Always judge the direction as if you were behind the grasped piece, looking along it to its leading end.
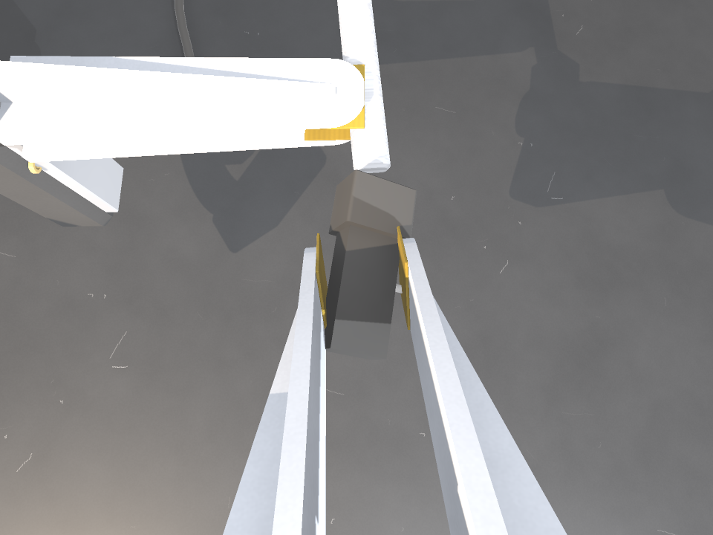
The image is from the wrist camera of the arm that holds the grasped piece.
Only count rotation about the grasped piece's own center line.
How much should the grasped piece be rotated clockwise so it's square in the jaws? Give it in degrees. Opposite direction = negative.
-27

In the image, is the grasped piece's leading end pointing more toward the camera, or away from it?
away
